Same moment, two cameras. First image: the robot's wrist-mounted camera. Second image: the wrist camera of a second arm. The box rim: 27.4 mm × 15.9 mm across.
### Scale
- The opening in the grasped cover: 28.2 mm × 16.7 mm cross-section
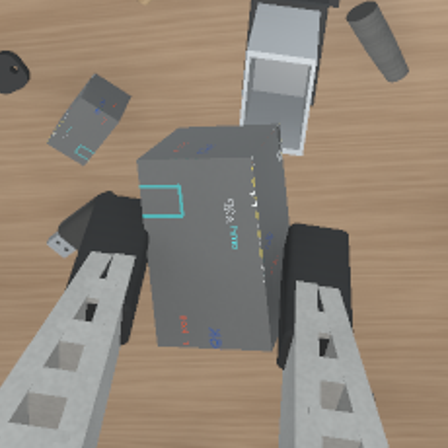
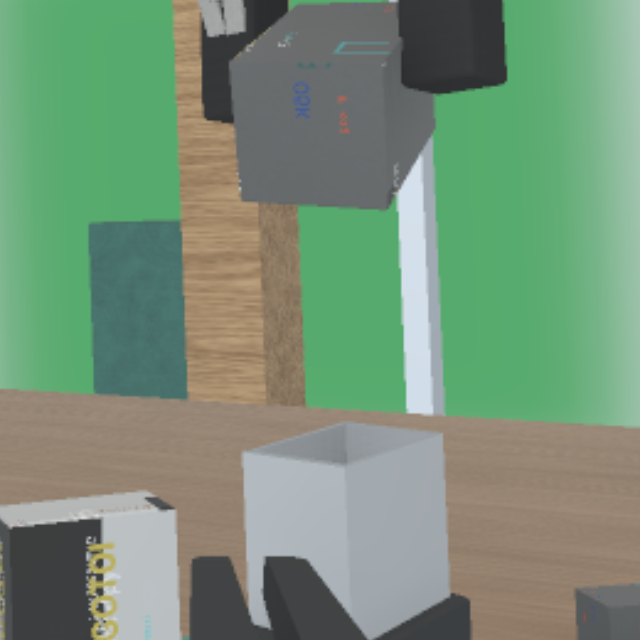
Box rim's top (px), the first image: (275, 104)
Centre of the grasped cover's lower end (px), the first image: (237, 207)
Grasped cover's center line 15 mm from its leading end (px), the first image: (211, 243)
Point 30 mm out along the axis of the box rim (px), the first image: (262, 193)
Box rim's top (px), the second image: (345, 442)
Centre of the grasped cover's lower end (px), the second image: (342, 164)
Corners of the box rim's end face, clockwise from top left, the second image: (242, 451), (345, 421), (442, 433), (344, 467)
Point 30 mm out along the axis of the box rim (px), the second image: (336, 231)
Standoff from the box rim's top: 39.3 mm
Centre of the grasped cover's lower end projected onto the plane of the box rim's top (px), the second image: (354, 450)
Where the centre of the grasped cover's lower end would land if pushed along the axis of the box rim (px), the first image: (260, 87)
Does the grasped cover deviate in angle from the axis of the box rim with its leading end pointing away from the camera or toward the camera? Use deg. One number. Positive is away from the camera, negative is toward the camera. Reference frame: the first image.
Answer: 19
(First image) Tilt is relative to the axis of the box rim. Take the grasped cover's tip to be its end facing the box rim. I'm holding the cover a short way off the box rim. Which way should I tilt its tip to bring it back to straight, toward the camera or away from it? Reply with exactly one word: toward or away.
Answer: toward
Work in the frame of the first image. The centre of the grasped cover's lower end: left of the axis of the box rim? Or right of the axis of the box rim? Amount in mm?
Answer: Left, 4.2 mm
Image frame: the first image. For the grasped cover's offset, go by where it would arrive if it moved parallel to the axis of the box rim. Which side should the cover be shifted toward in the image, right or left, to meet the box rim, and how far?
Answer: Right, 4.2 mm
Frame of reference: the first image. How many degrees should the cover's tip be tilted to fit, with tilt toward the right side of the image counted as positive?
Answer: -11°
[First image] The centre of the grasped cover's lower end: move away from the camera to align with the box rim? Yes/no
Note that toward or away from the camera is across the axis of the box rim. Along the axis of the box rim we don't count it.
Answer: Yes
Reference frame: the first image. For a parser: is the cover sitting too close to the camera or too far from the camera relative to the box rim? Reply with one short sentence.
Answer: It is too close to the camera.
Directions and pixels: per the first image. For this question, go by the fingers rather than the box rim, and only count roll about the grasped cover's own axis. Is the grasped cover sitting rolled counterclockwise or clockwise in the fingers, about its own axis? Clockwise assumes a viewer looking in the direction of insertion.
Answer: Counterclockwise
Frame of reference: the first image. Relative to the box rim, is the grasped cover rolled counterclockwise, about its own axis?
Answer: Yes
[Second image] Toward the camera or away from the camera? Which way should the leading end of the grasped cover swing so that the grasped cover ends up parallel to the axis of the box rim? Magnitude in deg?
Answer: Toward, 22°
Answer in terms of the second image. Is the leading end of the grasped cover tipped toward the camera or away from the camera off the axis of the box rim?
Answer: Away
